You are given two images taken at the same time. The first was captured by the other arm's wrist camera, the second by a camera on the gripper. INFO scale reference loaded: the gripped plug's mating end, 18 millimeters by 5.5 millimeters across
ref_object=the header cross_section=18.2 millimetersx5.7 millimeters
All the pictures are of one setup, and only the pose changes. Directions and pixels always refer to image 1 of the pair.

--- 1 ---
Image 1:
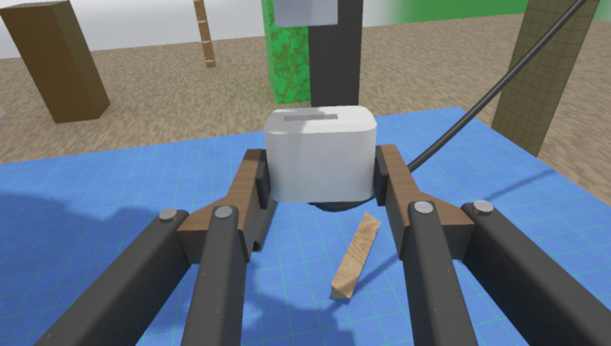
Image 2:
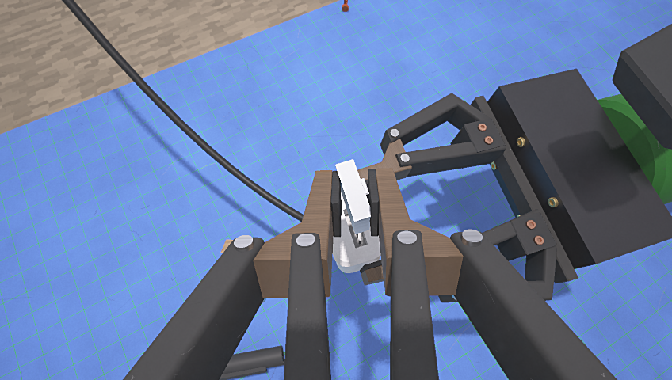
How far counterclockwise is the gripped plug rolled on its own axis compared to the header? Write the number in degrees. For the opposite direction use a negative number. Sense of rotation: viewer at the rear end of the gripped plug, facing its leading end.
0

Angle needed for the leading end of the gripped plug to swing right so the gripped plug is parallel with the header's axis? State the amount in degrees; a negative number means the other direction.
0

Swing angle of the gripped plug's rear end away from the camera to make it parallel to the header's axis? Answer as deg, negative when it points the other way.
0

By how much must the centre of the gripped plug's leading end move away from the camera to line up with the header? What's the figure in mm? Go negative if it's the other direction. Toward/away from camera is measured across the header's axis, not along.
0.0

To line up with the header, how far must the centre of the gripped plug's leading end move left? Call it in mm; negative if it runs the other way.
0.0

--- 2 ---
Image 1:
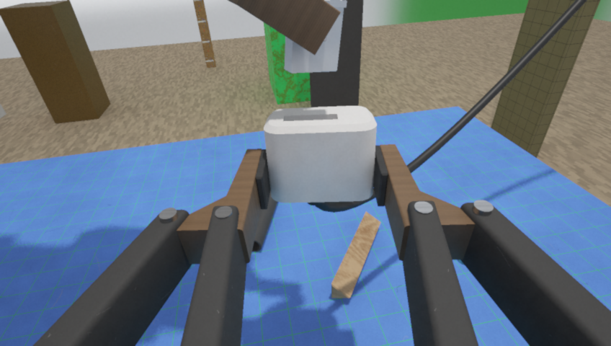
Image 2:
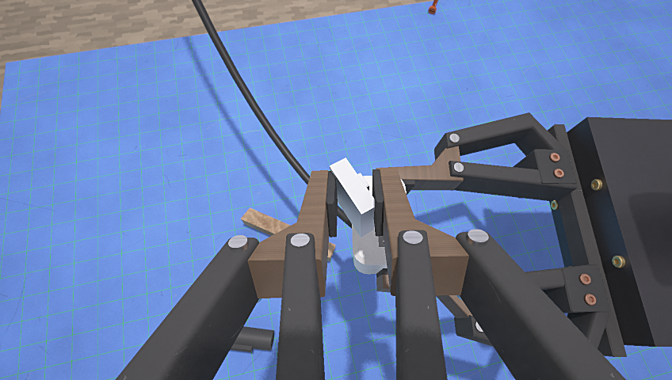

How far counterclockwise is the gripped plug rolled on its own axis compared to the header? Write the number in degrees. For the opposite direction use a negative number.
+29

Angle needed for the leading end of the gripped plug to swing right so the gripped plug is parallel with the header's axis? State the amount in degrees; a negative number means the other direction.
+7

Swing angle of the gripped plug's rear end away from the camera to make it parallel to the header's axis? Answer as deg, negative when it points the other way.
0

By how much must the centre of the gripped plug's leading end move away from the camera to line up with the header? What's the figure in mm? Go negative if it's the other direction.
-11.9

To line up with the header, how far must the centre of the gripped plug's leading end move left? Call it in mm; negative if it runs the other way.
+0.8
